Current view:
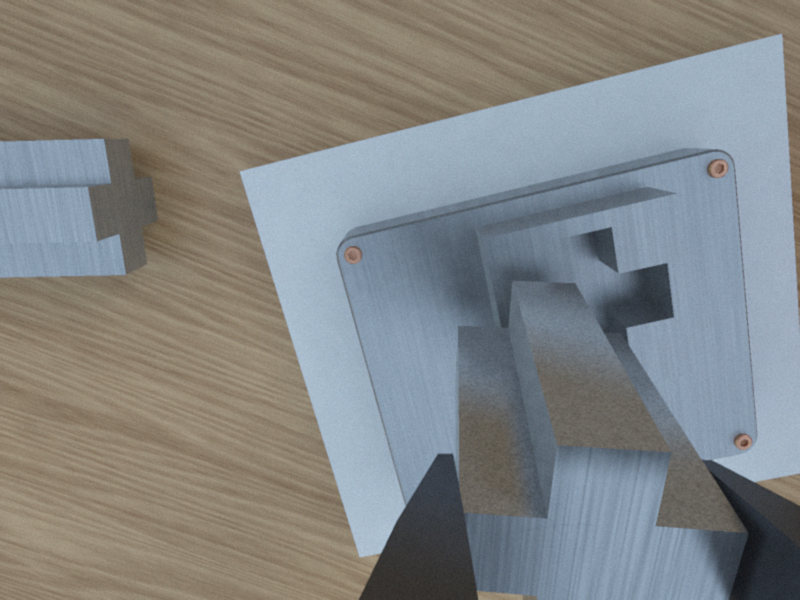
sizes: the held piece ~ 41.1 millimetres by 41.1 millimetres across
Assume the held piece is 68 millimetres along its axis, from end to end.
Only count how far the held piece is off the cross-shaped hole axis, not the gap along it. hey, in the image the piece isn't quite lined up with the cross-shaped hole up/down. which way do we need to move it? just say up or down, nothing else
up
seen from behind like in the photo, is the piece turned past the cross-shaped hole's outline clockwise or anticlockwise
clockwise
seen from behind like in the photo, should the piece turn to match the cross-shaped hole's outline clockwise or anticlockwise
anticlockwise
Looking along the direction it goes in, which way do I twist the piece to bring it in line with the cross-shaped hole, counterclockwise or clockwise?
Twist it 15° counterclockwise.
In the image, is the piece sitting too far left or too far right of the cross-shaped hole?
Left
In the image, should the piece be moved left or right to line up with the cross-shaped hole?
Right
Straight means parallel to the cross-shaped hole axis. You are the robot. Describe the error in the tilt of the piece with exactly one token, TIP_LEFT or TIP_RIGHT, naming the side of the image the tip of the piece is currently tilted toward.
TIP_RIGHT
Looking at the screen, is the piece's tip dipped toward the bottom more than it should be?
No
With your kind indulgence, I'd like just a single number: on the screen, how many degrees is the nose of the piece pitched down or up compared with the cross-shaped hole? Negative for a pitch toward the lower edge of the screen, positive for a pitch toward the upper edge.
+6°
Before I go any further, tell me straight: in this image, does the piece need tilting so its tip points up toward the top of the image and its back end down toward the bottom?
No
